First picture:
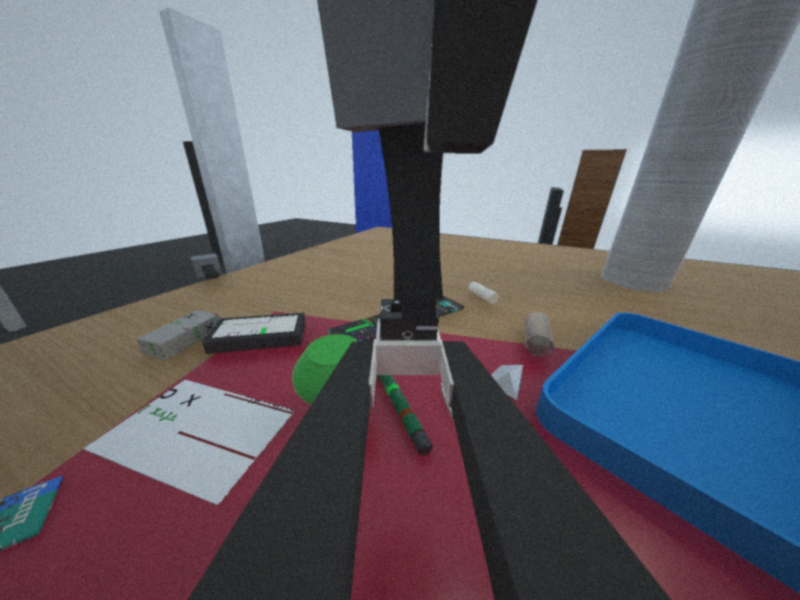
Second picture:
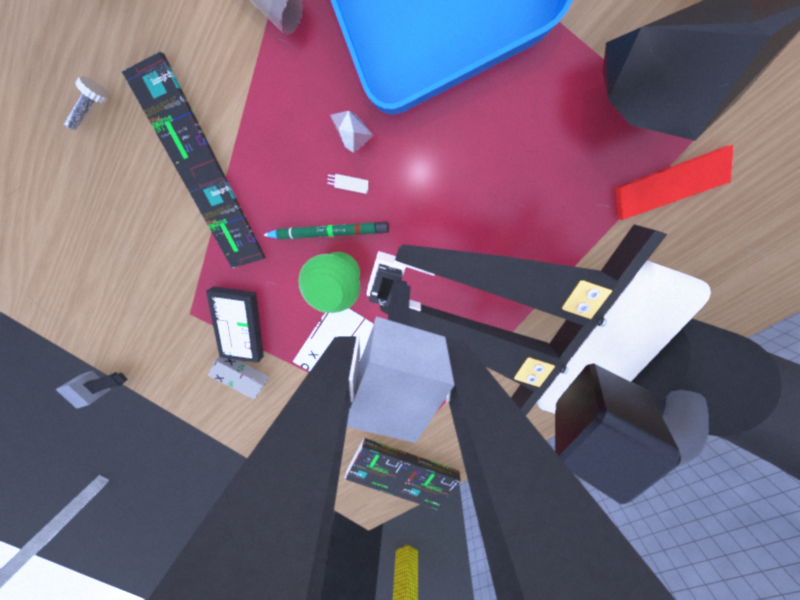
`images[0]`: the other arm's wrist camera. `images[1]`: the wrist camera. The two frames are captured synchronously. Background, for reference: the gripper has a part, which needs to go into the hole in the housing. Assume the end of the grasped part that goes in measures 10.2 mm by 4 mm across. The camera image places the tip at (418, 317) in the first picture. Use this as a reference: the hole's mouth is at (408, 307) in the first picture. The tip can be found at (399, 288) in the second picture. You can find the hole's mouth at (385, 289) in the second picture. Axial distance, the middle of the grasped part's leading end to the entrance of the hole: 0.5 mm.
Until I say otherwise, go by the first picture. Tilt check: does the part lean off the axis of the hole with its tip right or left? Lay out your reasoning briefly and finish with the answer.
Tip at (418, 317)
50 mm back along its center line: (411, 123)
If it were straight, that would be at (429, 122)
The difference has a component of 17.7 px left
At about 4.67 px/mm, that's 17.7 / 4.67 = 3.8 mm
Its back end leans asin(3.8 / 50) = 4° that way, so its tip points right
Final answer: Right
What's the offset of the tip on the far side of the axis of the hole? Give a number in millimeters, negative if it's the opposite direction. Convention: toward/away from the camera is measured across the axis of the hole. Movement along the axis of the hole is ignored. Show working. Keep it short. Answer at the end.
The first picture: tip at (418, 317), hole at (408, 307)
The second picture: tip at (399, 288), hole at (385, 289)
Let g be the gap along the axis, d the offset away from the first picture's camera, and s the offset to the right in the first picture
s ≈ 3.3 mm
In the first picture it looks -2.9 mm out along the axis: 0.85 g + 0.53 d - 0.01 s = -2.9
In the second picture it looks 7.1 mm across the axis (right is positive): -0.95 d + 0.31 s = 7.1
Solving: g = 0.6 mm, d = -6.4 mm
Final answer: -6.4
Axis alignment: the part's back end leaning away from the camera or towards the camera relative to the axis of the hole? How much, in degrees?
Away, 1°
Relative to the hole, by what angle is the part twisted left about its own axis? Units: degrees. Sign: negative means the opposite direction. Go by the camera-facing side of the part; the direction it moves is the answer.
1
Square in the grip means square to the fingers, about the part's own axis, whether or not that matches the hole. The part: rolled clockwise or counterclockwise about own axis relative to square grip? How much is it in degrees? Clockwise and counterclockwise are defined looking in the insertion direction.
Clockwise, 17°
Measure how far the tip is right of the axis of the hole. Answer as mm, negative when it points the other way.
3.3
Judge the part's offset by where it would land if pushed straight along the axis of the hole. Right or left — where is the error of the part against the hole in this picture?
Right
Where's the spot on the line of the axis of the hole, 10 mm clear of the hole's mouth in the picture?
(409, 280)
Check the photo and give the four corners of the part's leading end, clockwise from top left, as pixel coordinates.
(402, 314), (433, 313), (435, 320), (402, 321)
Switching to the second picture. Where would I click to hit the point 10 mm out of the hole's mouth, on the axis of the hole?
(384, 298)
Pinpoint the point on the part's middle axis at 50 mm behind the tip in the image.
(396, 358)
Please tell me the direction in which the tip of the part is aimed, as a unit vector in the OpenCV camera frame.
[0.03, -0.53, 0.85]
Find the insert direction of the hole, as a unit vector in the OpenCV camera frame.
[-0.01, -0.47, 0.88]
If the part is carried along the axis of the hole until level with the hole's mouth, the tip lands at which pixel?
(399, 288)
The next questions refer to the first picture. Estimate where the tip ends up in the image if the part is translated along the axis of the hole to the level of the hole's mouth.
(418, 318)
